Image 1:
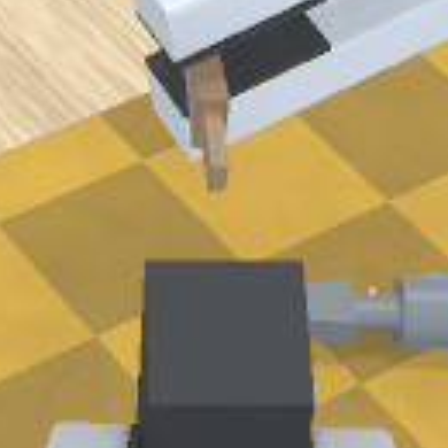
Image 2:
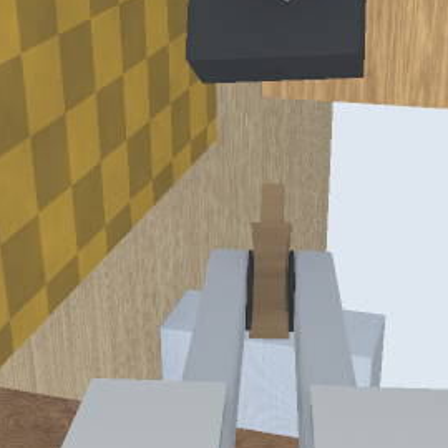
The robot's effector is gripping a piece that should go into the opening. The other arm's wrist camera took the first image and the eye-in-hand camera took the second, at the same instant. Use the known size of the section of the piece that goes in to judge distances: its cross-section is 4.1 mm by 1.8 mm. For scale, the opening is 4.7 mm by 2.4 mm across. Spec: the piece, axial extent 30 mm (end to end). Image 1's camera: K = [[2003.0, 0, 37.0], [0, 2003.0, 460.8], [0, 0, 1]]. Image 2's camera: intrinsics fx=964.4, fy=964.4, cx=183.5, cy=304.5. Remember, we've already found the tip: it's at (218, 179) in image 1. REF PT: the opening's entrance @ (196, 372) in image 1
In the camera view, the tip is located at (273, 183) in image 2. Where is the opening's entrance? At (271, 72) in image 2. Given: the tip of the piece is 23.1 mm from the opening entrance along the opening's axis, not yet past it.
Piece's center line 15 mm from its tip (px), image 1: (202, 72)
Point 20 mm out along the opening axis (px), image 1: (189, 213)
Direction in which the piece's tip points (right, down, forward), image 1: [0.07, 0.84, -0.54]
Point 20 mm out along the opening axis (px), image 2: (267, 171)
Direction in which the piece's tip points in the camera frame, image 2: [0.03, -1.00, 0.03]
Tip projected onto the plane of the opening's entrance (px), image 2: (277, 66)
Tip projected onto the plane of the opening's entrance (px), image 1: (228, 361)
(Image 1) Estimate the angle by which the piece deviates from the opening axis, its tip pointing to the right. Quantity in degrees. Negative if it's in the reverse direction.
+4
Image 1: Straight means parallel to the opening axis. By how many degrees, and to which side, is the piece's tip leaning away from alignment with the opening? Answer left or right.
4 degrees, right
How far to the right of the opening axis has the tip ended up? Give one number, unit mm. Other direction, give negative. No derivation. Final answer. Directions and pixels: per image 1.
+3.2
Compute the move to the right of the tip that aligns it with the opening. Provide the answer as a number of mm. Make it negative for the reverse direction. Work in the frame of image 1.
-3.2
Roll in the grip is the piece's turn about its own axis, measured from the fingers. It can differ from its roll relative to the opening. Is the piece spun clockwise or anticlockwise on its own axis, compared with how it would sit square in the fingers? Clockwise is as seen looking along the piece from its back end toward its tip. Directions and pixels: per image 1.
Anticlockwise
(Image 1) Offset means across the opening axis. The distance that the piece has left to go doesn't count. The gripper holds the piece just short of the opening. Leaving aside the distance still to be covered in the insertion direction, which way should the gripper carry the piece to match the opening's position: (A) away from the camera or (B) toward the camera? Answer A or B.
A
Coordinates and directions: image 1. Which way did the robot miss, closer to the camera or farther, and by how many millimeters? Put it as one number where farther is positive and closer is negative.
-1.4 mm
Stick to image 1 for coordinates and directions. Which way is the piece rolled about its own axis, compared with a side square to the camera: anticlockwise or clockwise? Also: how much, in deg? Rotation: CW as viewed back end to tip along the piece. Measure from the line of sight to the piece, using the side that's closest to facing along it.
Hard to tell from this view: probably between 6 degrees clockwise and 28 degrees anticlockwise. A closer look or another angle would help.
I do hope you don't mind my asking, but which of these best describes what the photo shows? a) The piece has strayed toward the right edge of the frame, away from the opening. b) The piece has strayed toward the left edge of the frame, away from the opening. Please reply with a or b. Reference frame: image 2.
a
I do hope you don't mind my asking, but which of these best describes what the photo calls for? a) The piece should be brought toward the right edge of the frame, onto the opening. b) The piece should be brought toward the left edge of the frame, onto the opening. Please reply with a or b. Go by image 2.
b
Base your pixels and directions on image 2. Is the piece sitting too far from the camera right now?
No
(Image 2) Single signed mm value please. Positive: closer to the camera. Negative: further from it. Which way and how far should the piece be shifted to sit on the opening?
-3.3
